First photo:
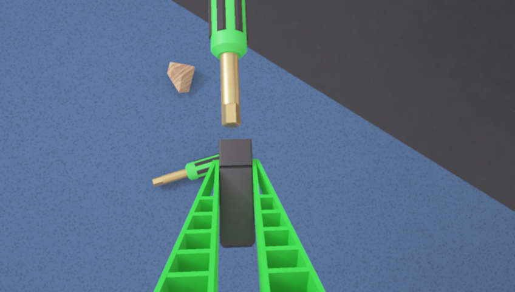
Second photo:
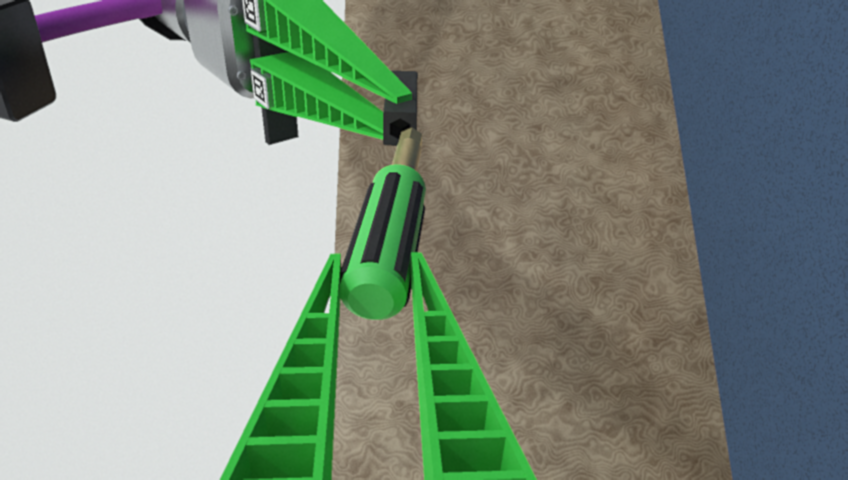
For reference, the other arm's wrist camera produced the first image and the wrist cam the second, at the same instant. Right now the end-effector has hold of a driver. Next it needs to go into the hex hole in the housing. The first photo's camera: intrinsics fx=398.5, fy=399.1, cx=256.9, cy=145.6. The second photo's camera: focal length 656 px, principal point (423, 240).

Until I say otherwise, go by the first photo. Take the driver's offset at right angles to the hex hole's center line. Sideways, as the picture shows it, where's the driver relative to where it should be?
Too far left
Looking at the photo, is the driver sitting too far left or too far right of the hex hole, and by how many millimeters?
Too far left, 1.7 mm
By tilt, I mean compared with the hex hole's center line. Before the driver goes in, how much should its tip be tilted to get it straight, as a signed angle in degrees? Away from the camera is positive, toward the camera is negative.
-6°
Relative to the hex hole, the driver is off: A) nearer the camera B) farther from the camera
B
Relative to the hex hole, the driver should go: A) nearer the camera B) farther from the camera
A
